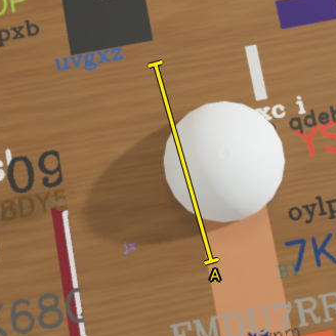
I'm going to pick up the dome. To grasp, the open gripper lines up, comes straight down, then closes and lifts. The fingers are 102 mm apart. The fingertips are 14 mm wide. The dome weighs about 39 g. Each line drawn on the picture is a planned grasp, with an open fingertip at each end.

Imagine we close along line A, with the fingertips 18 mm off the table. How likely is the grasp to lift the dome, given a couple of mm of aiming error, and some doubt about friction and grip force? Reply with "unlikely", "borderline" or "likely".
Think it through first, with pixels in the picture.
Open fingertips: [155, 64] and [211, 261]
Way in: clear.
The fingers overlap it by 11 mm from their tips.
They meet a corner or a slope.
That's too steep for friction to hold.
Answer: unlikely
